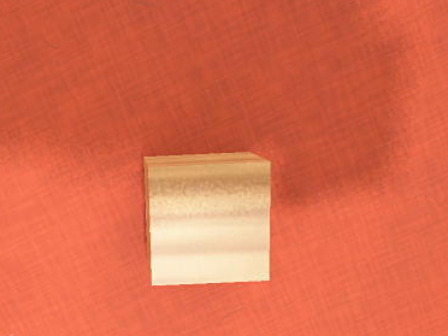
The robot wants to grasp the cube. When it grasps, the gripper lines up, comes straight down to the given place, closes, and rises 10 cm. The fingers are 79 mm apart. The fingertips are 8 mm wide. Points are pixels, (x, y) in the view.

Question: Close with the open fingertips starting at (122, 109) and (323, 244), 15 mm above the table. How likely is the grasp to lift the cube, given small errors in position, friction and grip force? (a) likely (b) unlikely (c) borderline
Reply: c
